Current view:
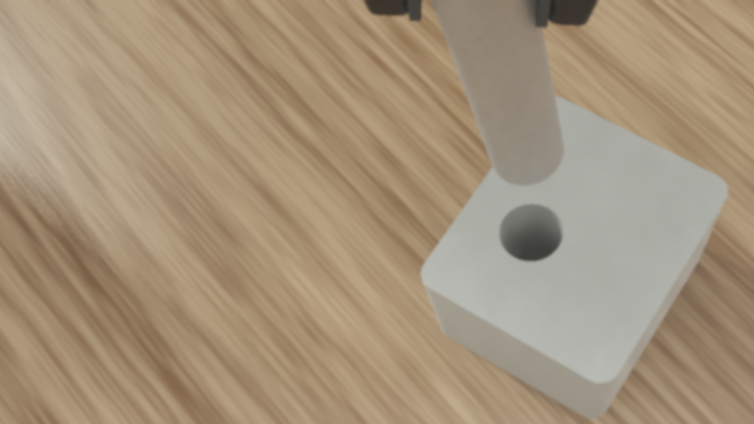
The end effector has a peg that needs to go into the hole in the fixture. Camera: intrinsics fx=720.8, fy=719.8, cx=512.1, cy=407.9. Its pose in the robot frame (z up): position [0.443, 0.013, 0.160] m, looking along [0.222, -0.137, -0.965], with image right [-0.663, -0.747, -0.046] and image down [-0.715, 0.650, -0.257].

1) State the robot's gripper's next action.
Swing the peg's back end 7° right and 2° to the far side, pivoting on its tip. Shift the peg 1.5 mm to the near side. Then guide it straight in.

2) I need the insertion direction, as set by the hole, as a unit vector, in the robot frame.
[0.00, 0.00, -1.00]

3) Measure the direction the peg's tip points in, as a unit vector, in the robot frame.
[-0.05, -0.12, -0.99]

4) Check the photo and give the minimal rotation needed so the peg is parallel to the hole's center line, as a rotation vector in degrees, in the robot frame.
[7, -3, 0]

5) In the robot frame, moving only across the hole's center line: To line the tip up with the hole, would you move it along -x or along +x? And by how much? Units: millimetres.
-x, 1.2 mm

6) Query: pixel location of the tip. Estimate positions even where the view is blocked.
[527, 154]

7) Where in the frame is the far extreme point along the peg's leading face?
[526, 127]

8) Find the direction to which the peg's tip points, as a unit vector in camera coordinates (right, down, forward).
[0.17, 0.21, 0.96]

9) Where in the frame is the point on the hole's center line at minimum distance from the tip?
[528, 162]

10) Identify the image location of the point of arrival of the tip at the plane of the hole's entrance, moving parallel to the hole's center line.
[530, 225]
